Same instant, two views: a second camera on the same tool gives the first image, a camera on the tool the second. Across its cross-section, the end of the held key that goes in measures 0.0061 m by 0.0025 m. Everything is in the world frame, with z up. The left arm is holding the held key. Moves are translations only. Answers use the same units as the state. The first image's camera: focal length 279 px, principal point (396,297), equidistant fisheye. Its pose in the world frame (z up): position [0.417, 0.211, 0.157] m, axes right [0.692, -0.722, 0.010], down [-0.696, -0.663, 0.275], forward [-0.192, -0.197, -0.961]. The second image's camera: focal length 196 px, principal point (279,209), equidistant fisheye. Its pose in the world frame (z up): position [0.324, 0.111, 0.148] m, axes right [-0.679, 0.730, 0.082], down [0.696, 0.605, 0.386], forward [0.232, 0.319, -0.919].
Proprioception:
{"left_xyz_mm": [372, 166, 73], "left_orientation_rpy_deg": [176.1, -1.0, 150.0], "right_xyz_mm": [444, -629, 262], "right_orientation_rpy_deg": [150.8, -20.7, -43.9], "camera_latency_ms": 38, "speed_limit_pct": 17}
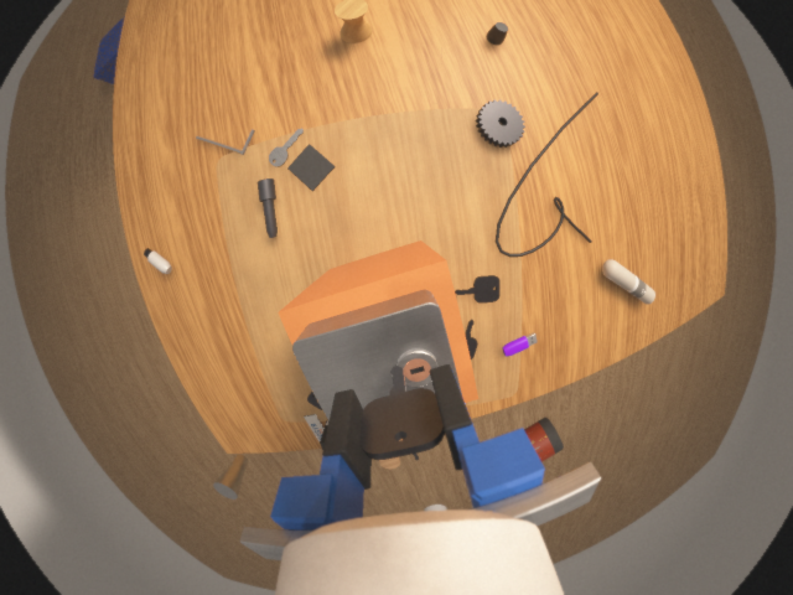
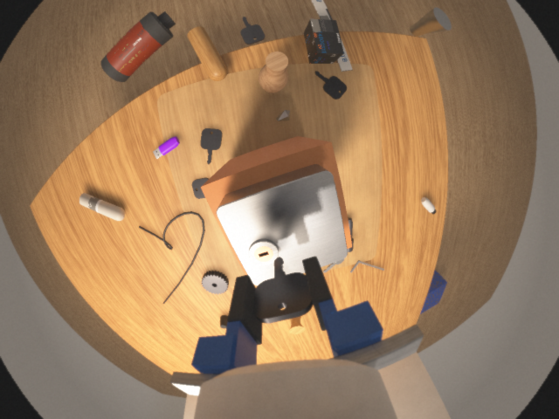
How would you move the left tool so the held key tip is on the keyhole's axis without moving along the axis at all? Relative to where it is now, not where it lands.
[5, -8, 0]
